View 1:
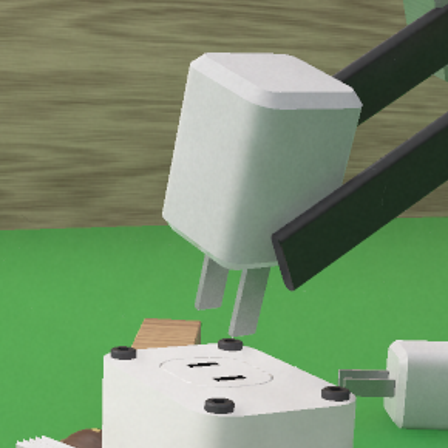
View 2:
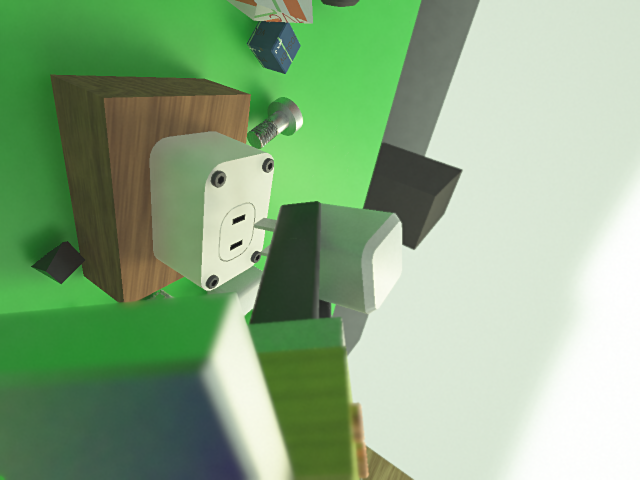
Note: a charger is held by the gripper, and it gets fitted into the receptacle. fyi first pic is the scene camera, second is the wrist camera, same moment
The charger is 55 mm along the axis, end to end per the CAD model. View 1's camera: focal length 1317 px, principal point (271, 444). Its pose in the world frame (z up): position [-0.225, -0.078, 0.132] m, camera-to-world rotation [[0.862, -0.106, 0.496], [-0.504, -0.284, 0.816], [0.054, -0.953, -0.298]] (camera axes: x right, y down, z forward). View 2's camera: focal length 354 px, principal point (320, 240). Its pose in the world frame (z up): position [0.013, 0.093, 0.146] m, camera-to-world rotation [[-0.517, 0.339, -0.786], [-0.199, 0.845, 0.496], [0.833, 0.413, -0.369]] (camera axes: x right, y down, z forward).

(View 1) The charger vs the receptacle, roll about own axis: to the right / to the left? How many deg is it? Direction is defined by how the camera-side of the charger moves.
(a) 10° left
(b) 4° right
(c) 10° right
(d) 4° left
c

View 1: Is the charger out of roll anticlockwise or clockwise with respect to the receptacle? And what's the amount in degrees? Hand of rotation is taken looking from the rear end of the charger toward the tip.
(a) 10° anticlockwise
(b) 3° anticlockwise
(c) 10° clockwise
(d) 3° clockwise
a
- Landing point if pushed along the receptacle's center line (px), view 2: (239, 224)
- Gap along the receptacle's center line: 12.2 mm
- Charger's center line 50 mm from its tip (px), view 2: (374, 261)

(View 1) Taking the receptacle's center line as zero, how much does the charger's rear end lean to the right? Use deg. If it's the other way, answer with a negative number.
+9
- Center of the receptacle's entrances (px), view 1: (216, 371)
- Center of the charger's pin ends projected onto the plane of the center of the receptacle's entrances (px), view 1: (221, 375)
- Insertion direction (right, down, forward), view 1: [-0.05, 0.95, 0.30]
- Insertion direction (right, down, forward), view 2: [-0.83, -0.41, 0.37]

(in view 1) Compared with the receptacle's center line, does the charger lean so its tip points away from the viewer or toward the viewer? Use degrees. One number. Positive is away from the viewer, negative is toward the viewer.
+13

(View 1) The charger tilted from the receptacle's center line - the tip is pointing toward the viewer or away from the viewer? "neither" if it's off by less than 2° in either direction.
Away

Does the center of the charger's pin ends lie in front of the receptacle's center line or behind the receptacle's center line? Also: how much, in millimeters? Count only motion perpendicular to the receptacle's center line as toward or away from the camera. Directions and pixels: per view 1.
In front, 3.5 mm

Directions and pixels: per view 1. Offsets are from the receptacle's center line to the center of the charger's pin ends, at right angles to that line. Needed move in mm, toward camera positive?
-3.5 mm
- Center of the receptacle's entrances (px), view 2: (237, 232)
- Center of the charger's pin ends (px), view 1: (224, 321)
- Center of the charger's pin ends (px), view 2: (261, 236)
